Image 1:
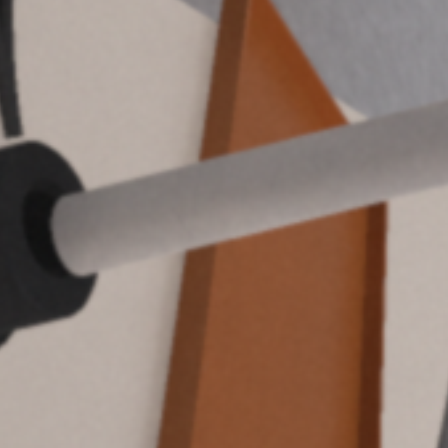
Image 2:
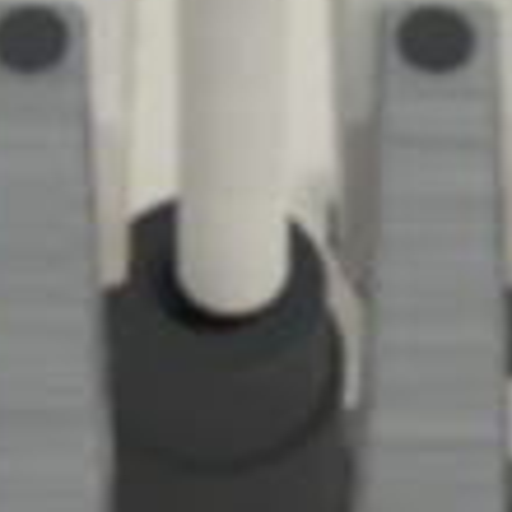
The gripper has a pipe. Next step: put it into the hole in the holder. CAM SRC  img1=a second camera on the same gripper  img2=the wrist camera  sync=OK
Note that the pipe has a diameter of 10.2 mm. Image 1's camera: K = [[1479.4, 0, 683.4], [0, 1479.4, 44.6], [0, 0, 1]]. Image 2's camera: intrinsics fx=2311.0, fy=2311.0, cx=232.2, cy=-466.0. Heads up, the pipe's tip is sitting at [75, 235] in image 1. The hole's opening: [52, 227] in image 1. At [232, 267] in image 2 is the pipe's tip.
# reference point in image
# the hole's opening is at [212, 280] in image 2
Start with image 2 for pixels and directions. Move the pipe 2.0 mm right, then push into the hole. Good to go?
No. That move goes the wrong way. Move the pipe 2.0 mm left. Then guide it straight in.
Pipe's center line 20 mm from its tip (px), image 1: [225, 197]
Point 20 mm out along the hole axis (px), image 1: [203, 189]
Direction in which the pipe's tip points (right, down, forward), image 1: [-0.97, 0.24, 0.09]
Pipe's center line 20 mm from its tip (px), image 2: [232, 122]
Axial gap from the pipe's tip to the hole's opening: 2.0 mm
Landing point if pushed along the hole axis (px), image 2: [232, 281]
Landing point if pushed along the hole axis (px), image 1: [60, 239]
